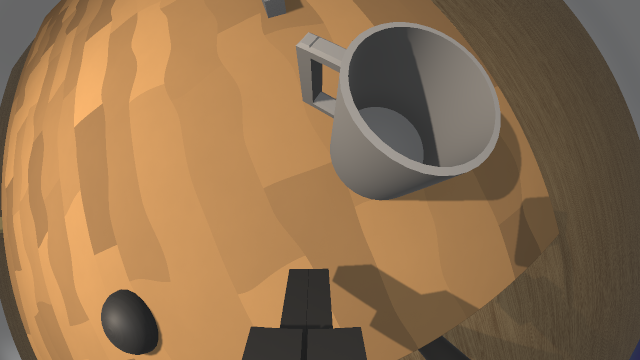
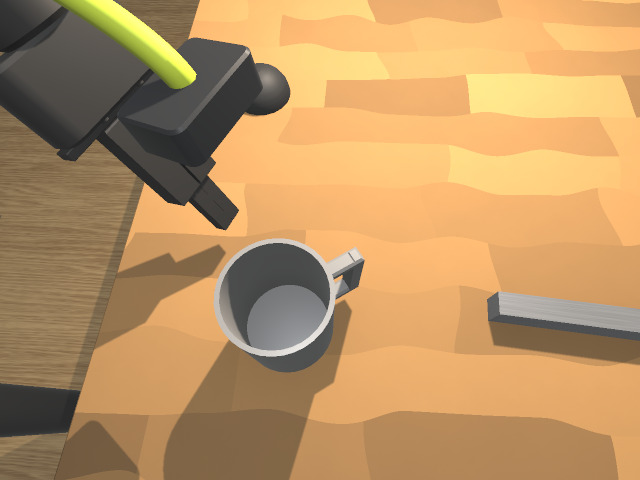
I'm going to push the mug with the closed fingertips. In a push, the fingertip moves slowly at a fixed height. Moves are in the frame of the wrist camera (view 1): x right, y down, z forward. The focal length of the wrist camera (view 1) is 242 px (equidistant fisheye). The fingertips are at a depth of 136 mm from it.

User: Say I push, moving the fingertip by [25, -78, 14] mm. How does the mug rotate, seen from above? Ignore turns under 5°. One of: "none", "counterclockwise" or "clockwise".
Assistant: clockwise

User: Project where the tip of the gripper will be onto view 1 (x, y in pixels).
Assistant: [349, 146]

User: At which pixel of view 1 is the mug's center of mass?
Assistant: [386, 125]
